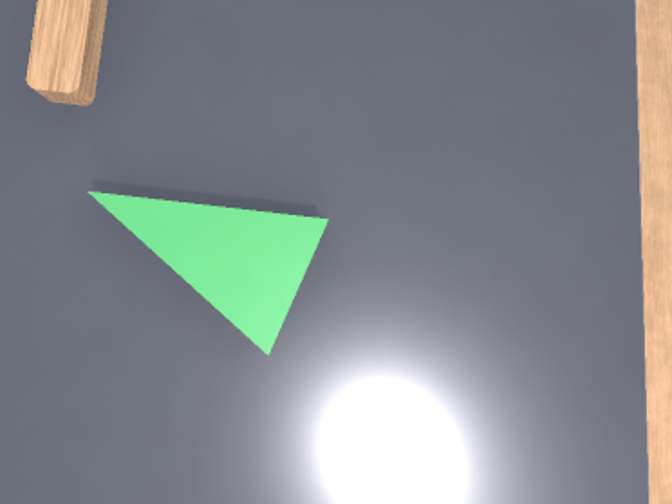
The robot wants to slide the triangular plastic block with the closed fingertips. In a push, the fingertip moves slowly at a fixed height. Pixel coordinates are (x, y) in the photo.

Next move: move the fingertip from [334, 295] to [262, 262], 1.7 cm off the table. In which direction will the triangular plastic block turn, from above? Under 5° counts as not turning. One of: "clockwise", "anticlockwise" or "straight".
straight
